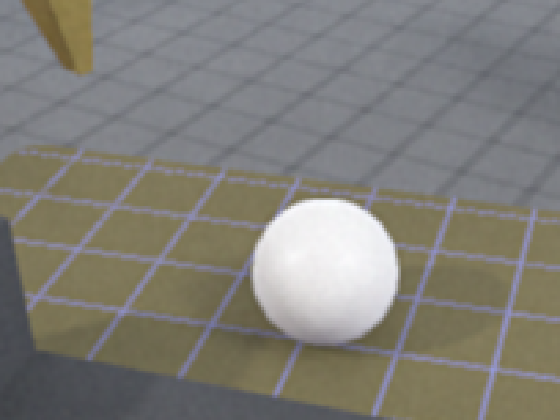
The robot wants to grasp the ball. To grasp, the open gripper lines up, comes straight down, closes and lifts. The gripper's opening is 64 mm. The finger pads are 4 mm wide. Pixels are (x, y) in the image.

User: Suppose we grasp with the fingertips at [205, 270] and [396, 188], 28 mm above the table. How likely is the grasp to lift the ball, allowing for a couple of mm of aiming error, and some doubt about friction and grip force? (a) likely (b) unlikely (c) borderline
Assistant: b
